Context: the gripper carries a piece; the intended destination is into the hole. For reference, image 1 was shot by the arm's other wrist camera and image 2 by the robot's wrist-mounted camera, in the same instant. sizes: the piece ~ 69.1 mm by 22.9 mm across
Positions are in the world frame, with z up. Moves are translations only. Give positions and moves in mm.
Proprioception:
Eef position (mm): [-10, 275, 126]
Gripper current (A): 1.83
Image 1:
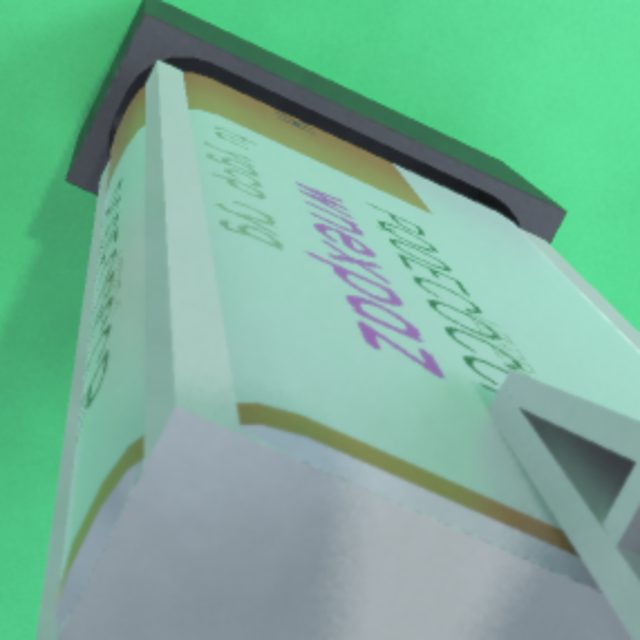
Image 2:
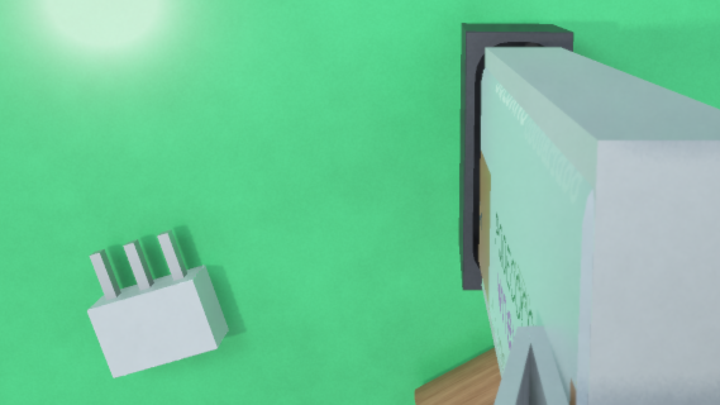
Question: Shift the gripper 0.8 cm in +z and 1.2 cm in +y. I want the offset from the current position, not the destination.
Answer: [0, 12, 8]
